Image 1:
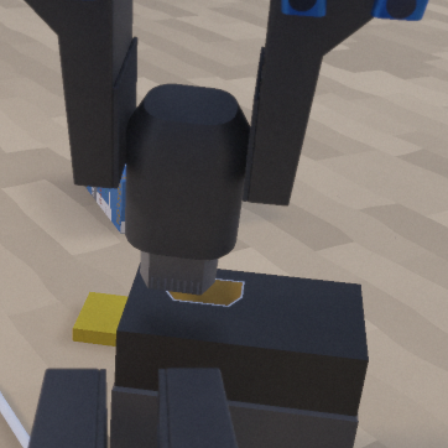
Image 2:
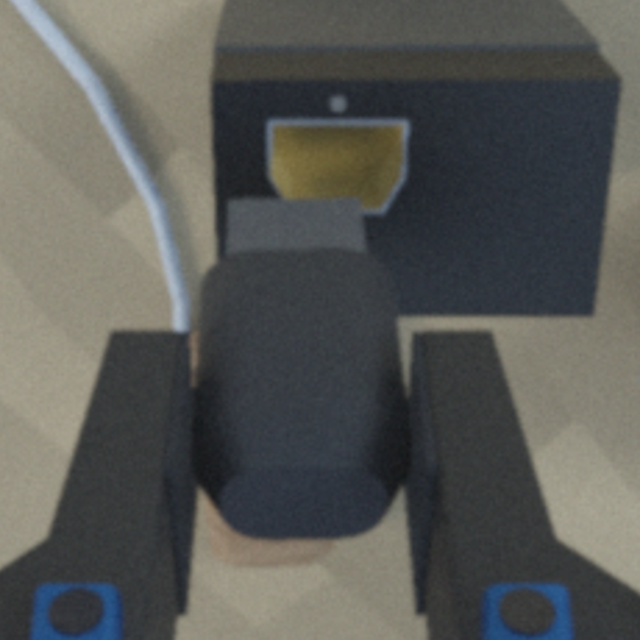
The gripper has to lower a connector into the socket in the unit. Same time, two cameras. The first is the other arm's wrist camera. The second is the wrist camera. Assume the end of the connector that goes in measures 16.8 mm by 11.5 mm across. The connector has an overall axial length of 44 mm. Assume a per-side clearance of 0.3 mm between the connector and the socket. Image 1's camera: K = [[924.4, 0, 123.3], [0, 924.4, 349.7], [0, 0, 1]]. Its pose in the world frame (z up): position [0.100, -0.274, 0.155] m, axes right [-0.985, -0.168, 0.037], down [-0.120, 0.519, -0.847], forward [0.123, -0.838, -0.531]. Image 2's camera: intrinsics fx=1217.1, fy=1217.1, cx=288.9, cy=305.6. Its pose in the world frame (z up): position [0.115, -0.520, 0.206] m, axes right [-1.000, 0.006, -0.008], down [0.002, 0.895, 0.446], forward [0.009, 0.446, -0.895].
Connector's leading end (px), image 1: x=177, y=274
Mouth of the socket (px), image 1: x=203, y=290
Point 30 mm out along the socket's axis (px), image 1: x=215, y=167
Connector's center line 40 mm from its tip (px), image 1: x=189, y=123
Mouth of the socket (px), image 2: x=337, y=167
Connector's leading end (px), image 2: x=294, y=232
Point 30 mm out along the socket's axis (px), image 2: x=344, y=260
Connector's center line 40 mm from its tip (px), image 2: x=302, y=472
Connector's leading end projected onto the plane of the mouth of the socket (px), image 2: x=294, y=213
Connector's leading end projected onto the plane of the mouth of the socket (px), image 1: x=175, y=300

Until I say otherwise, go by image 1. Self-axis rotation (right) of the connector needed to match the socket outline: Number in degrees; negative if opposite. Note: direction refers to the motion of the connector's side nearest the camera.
0.0

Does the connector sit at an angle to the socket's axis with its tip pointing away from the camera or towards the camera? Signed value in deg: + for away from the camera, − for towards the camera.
+16.7

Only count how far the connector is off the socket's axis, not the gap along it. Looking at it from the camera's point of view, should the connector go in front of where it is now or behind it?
behind

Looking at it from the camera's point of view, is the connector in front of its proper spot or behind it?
front

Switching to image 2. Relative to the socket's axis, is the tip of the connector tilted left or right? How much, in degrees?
Left, 0.8 degrees
